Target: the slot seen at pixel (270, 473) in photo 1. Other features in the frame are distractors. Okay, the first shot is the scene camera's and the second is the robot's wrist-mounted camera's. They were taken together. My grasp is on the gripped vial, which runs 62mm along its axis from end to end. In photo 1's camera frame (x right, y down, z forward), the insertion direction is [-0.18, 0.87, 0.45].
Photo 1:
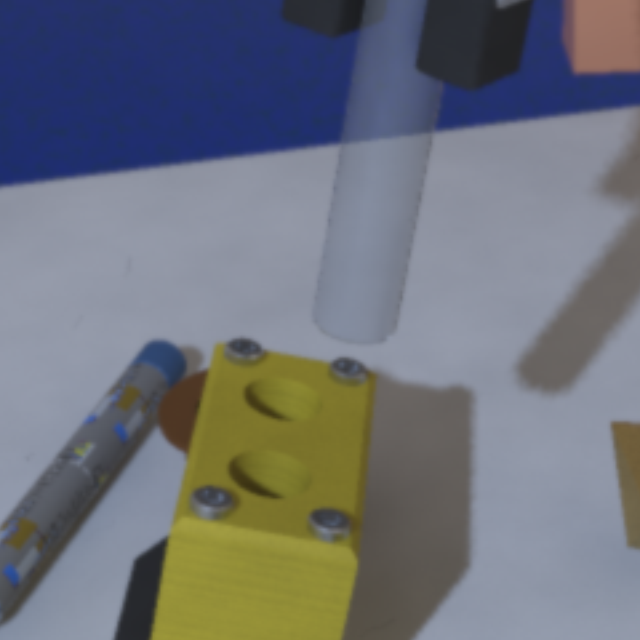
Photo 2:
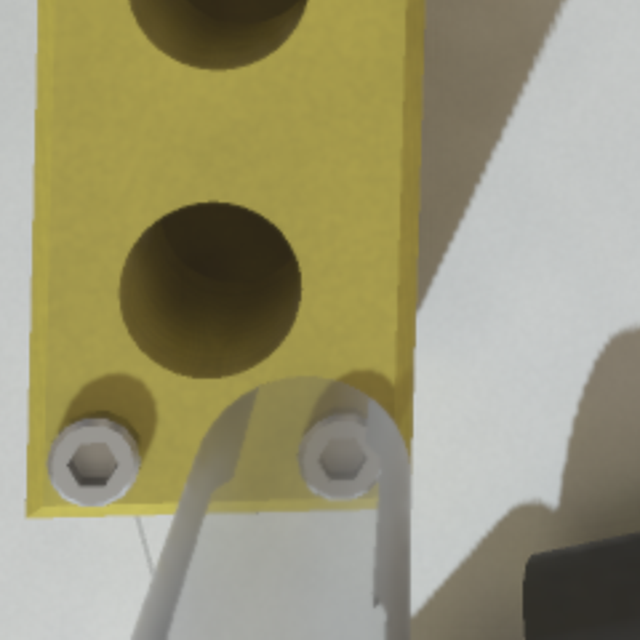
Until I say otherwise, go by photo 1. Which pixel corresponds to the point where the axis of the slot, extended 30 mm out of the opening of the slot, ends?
(300, 315)
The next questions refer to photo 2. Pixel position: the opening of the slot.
(211, 290)
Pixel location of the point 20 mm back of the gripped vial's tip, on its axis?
(278, 619)
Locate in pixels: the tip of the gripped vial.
(302, 479)
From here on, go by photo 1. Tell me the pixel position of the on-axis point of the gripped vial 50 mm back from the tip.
(407, 26)
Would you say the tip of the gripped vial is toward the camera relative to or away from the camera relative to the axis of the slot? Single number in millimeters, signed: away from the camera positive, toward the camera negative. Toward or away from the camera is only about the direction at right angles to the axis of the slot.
-3
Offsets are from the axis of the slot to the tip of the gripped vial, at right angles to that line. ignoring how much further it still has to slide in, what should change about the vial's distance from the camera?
make it farther
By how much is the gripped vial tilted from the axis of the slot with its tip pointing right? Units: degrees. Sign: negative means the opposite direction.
1
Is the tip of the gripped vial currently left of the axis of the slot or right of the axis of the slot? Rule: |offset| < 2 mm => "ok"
right
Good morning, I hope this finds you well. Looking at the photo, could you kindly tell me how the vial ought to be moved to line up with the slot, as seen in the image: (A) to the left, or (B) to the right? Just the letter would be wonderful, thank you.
A
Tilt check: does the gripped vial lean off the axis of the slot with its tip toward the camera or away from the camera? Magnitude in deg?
toward, 1°
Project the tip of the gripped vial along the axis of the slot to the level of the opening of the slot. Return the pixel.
(318, 493)
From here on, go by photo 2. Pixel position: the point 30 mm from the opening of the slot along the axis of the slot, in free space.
(167, 424)
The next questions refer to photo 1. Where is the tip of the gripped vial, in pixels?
(353, 326)
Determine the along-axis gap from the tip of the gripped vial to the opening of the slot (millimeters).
32 mm
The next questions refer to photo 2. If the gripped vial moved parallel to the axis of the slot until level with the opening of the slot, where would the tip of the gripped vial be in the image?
(318, 327)
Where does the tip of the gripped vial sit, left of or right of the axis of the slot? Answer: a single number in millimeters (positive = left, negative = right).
-9
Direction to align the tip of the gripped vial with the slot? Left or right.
left
